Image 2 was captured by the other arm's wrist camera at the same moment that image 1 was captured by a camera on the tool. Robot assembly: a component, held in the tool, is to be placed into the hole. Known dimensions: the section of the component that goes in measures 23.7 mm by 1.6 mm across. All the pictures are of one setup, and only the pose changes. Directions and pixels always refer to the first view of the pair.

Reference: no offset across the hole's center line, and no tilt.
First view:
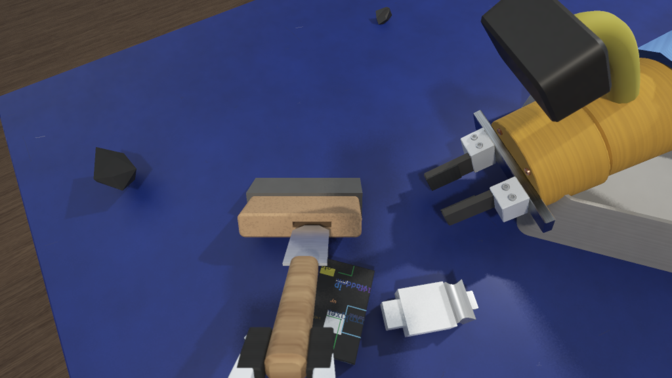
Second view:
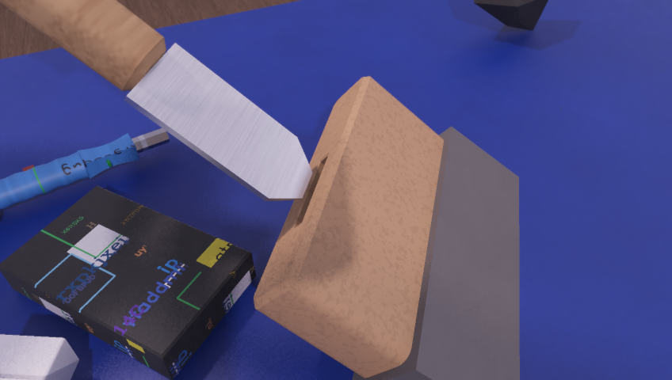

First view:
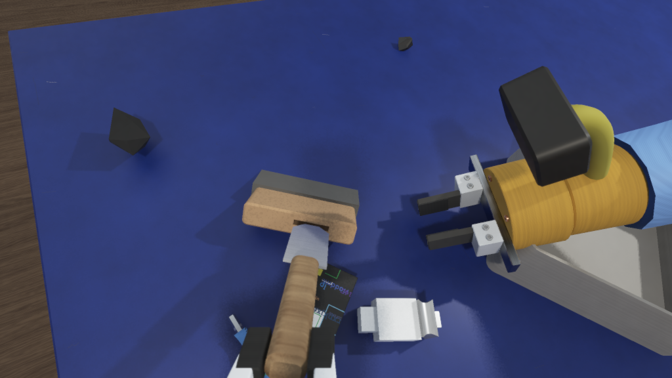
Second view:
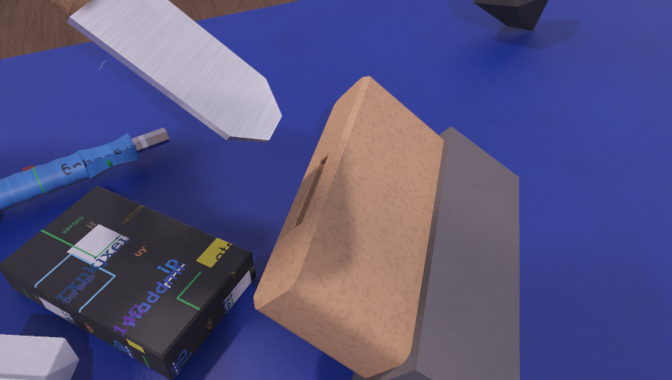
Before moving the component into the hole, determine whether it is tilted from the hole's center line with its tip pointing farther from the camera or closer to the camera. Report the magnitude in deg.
0°
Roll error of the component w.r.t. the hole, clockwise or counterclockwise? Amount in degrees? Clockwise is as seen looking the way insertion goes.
0°
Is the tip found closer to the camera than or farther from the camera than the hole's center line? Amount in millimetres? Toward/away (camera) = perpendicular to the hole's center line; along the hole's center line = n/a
9.0 mm closer
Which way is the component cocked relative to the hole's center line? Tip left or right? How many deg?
0°
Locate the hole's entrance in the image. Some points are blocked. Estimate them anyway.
[311, 225]

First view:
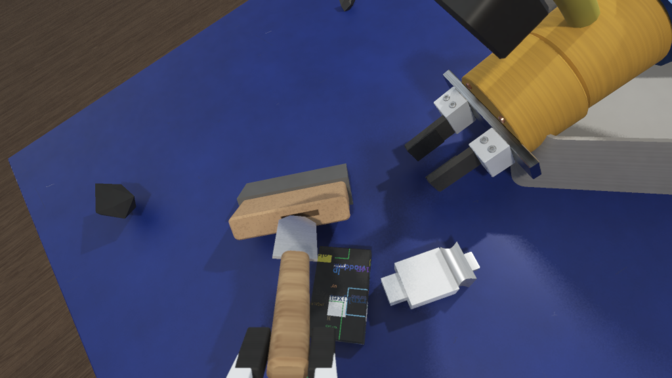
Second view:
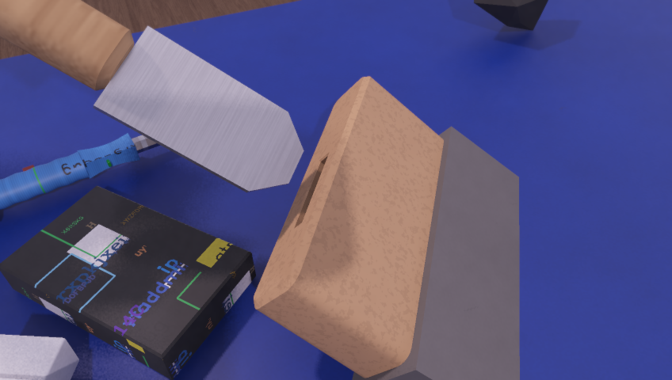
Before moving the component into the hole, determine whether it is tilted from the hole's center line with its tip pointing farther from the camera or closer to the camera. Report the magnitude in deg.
3° closer
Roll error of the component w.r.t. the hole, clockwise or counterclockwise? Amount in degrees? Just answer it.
20° clockwise
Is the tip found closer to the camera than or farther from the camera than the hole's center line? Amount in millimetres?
2.5 mm closer
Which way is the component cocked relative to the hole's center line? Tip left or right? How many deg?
6° left
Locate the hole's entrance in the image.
[300, 216]

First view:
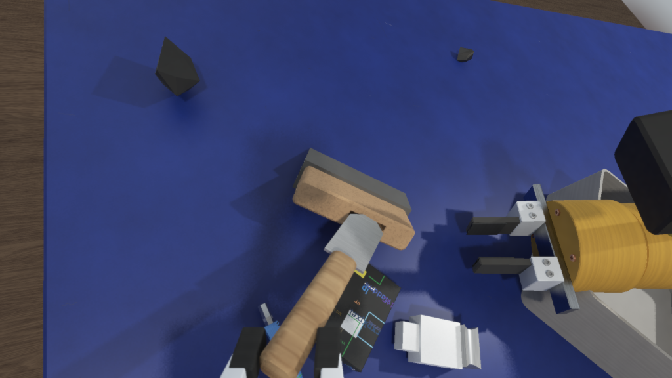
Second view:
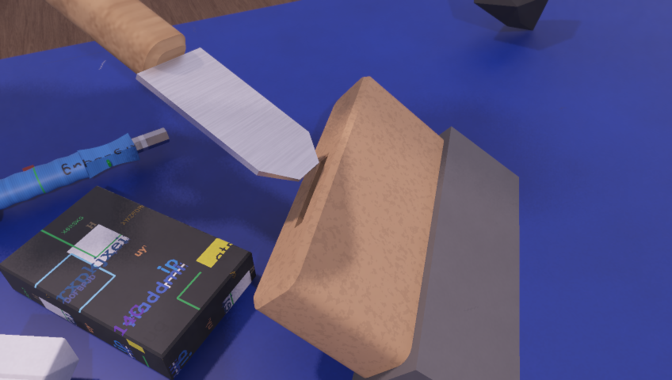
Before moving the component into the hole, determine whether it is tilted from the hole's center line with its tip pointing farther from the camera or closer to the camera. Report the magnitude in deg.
1° closer
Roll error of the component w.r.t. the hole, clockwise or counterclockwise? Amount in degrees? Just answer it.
2° counterclockwise
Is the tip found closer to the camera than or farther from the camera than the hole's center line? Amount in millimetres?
3.4 mm closer
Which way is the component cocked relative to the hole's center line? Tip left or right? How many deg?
23° right
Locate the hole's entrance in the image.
[367, 221]

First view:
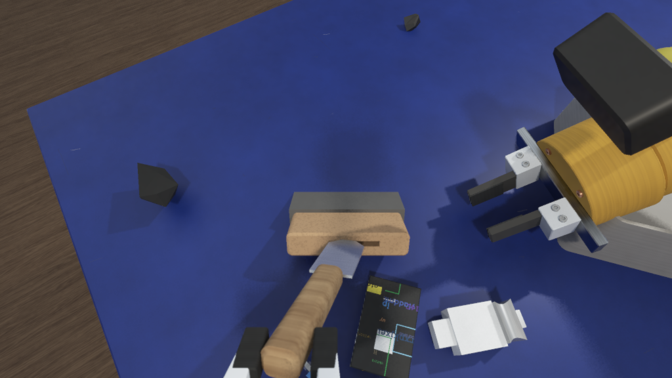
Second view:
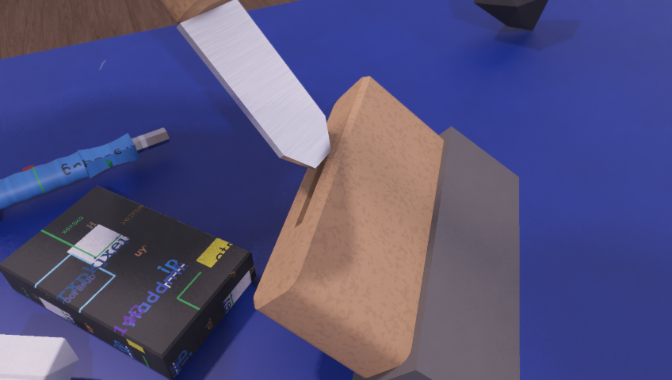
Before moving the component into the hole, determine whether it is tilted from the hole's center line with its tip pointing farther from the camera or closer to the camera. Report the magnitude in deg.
8° farther
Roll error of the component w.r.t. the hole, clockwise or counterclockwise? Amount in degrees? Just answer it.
0°
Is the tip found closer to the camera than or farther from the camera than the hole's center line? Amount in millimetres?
4.2 mm closer
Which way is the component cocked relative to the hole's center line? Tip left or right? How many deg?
13° right
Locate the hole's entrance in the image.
[360, 244]
